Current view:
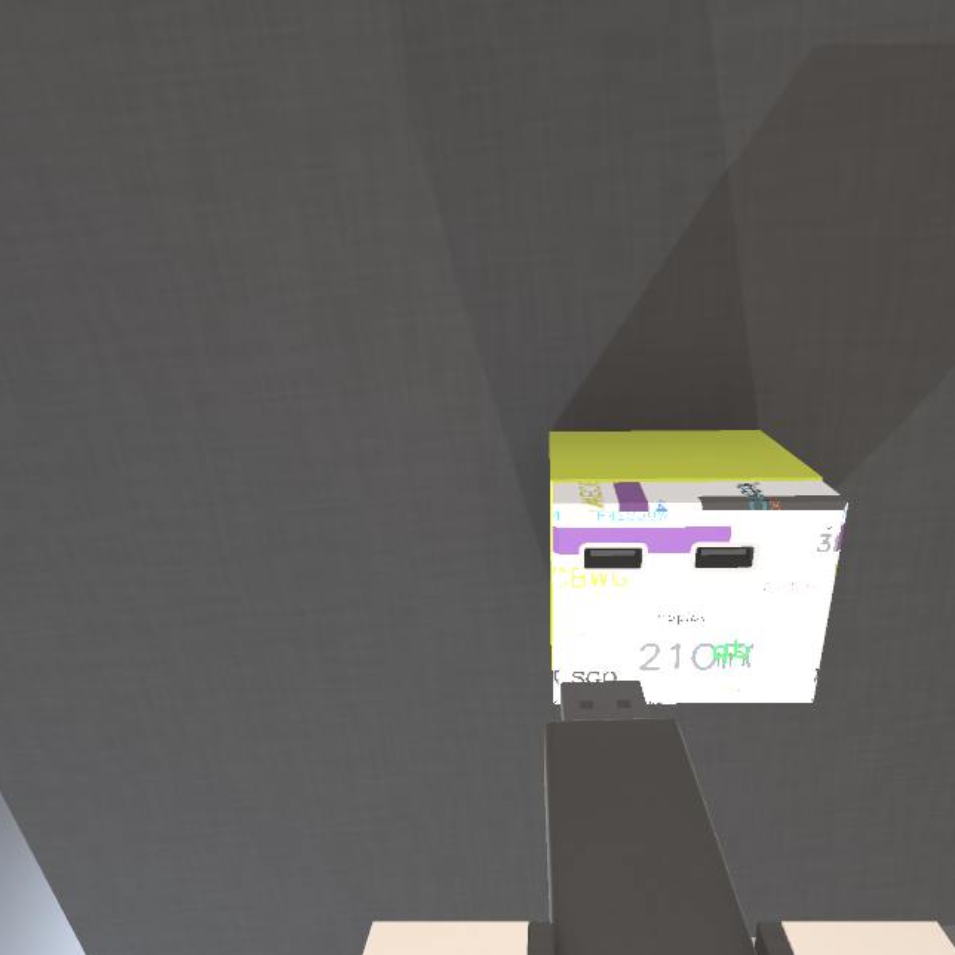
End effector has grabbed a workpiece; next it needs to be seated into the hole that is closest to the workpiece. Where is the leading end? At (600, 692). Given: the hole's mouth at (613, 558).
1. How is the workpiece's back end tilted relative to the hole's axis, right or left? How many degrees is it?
right, 2 degrees
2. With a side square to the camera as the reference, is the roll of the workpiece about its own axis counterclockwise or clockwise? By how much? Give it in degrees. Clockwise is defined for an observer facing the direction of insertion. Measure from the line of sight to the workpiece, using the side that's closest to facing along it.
clockwise, 10 degrees
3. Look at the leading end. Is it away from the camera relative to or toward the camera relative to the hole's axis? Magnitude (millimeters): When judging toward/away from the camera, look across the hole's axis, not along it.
away, 1 mm
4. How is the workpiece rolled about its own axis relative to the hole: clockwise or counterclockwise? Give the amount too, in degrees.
0 degrees
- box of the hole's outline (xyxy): [584, 547, 642, 568]
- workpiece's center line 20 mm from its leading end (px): (618, 793)
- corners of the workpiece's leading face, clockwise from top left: (560, 681), (640, 679), (638, 703), (560, 705)
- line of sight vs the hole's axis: 26 degrees
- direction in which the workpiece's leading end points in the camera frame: [-0.04, -0.37, 0.93]
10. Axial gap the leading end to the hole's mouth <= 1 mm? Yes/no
no
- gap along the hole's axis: 44 mm
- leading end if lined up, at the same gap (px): (640, 682)
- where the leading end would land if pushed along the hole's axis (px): (584, 566)
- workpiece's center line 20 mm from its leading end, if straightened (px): (612, 793)
